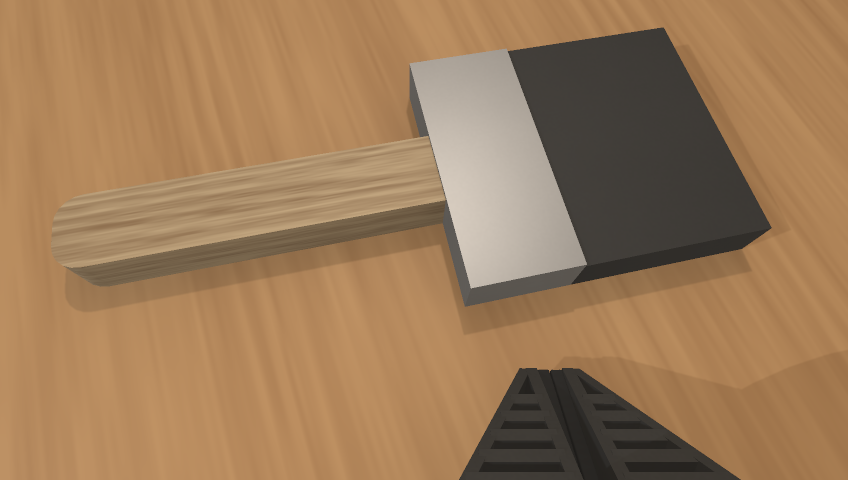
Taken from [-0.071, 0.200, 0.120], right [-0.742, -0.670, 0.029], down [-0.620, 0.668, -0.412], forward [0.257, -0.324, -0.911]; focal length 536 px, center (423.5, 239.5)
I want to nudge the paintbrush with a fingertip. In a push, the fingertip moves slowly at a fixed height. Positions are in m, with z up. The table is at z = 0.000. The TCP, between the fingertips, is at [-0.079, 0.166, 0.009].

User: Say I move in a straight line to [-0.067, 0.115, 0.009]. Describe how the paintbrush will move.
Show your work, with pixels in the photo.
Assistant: The push goes from [547, 378] to [635, 186].
In the photo, it goes mostly up.
The center of mass is at [476, 172]. Projected to the push's height, it's at [477, 166].
The push's line passes right of the center of mass.
Pushing up, right of the center of mass, turns it counterclockwise.
Answer: It slides, and turns counterclockwise by about 15° (seen from above).

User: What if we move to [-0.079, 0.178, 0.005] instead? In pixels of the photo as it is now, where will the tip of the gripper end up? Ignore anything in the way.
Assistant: [508, 425]
